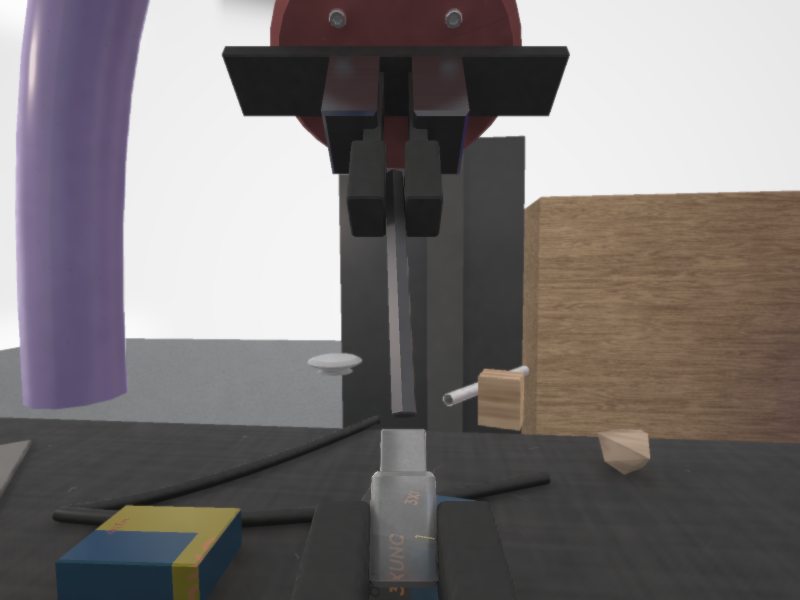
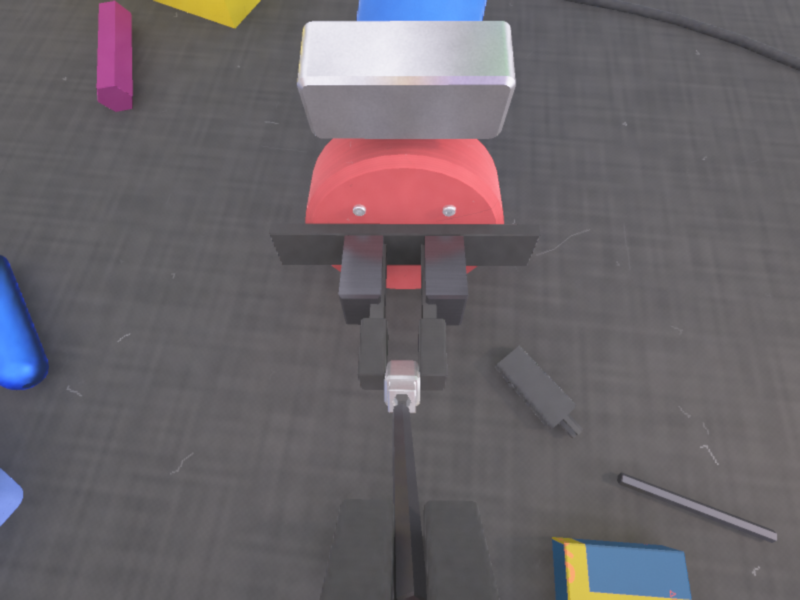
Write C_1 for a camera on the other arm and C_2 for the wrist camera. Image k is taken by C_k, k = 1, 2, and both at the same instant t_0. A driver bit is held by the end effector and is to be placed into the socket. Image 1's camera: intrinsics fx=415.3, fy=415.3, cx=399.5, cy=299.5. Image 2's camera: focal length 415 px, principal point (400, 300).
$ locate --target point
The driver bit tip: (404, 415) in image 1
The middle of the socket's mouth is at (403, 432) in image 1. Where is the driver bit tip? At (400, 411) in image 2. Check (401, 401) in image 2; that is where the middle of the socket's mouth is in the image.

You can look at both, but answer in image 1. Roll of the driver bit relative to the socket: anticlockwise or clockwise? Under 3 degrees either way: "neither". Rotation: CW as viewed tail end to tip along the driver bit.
anticlockwise
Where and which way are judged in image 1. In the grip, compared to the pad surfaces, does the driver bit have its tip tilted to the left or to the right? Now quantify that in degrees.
2 degrees right
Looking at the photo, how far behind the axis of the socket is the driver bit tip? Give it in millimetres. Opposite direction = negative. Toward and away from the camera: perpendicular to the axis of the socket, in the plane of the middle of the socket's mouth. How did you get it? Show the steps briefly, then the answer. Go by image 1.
Image 1: tip at (404, 415), socket at (403, 432)
Image 2: tip at (400, 411), socket at (401, 401)
Let g be the gap along the axis, d the offset away from image 1's camera, and s the offset to the right in image 1
s ≈ 0.2 mm
In image 1 it looks 3.1 mm out along the axis: 0.99 g - 0.17 d = 3.1
In image 2 it looks 2.6 mm out along the axis: 0.4 g + 0.92 d + 0.01 s = 2.6
Solving: g = 3.4 mm, d = 1.4 mm
=> 1.4
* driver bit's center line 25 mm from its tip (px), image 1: (399, 303)
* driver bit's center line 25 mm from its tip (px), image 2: (403, 458)
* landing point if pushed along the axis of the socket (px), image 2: (401, 406)
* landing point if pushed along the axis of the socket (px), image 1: (404, 433)
